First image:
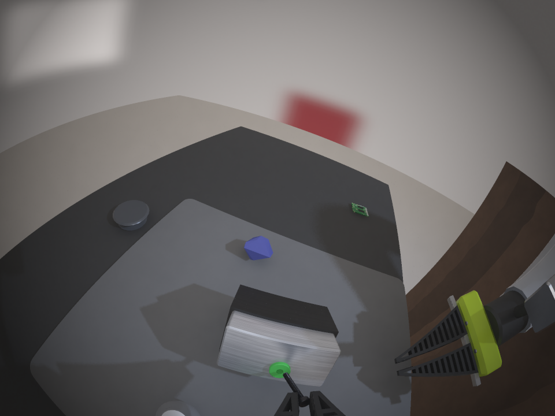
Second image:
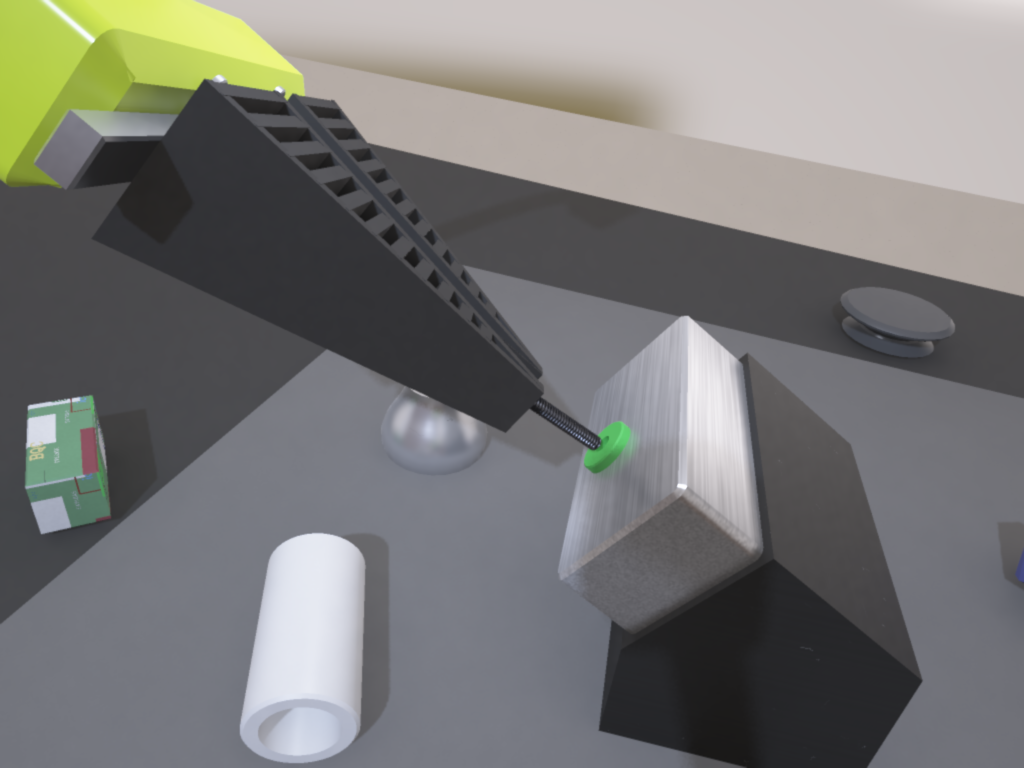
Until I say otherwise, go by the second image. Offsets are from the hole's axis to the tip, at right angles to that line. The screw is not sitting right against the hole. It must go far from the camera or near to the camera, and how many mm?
Far from the camera, by 3.5 mm.

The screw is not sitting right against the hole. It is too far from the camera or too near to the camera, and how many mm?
Too near to the camera, by 3.5 mm.

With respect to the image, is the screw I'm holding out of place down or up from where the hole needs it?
down

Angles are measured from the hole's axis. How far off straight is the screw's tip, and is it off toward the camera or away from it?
20°, away from the camera

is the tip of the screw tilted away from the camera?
yes

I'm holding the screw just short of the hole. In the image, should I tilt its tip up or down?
Down
